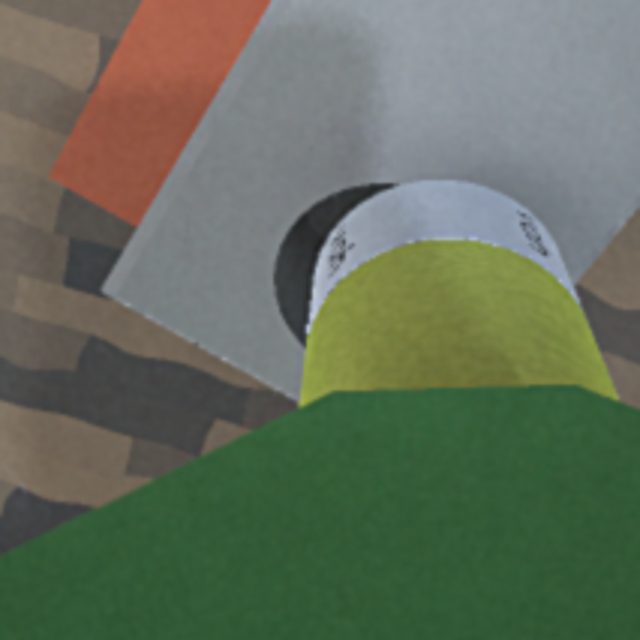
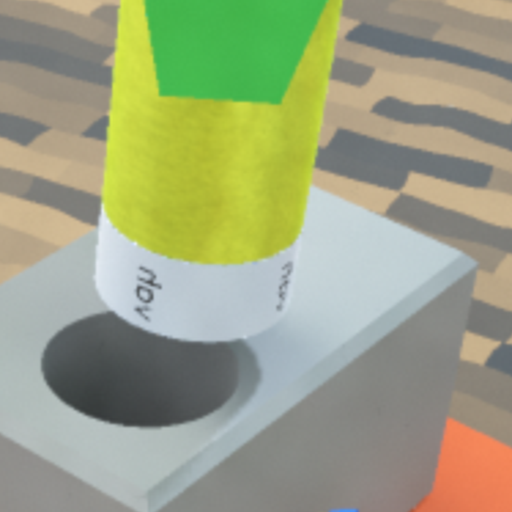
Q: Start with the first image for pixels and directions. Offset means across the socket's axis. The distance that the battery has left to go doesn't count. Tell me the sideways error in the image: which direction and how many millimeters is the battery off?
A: Right, 5.8 mm
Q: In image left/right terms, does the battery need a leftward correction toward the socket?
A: Yes
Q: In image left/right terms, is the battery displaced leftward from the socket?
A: No
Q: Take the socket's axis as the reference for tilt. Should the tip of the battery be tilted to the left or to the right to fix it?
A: The tip should be tilted to the right.
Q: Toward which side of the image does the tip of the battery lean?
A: Left
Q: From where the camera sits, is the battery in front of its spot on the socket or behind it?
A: in front
